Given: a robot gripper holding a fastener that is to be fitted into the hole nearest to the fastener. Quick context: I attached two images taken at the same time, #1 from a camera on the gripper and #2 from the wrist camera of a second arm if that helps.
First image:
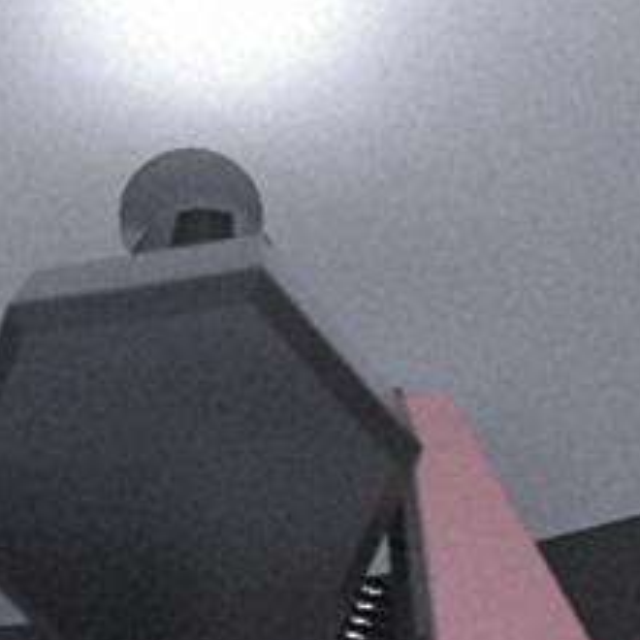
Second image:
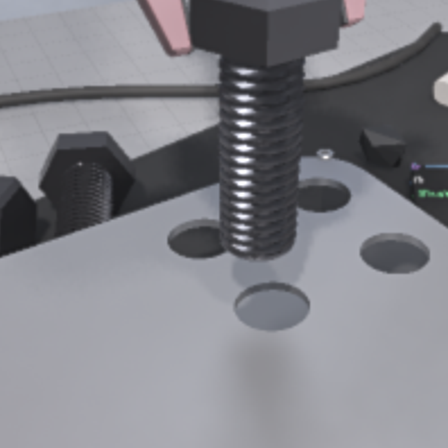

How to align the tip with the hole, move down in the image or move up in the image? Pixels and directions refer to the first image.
Up
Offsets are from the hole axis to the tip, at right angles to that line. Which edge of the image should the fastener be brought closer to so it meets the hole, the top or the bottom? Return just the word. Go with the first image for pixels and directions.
top
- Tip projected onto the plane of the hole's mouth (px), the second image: [259, 299]
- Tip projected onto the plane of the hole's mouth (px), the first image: [205, 245]
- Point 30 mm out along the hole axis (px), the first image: [186, 272]
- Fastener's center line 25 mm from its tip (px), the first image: [196, 333]
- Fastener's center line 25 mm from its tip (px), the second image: [259, 156]
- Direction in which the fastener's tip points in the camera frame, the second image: [-0.05, 0.80, 0.59]
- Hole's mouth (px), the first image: [190, 218]
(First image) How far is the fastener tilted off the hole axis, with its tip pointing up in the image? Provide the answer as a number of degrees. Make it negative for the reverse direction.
-2
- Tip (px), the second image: [257, 239]
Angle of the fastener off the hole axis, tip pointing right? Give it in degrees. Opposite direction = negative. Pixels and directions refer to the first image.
+1
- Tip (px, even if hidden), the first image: [204, 281]
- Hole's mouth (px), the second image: [272, 305]
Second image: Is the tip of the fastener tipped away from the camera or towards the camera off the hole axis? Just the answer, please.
Away
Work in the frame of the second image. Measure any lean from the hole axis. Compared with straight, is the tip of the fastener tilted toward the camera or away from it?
The tip is tilted 2° away from the camera.
